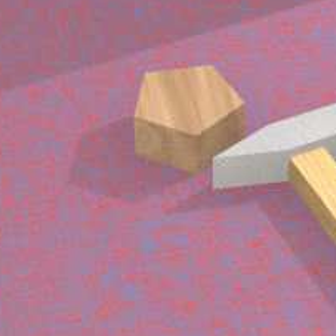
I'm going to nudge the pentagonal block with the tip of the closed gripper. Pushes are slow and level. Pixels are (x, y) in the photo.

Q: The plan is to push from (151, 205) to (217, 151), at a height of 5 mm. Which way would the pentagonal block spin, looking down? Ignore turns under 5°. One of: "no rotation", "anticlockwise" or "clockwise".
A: anticlockwise
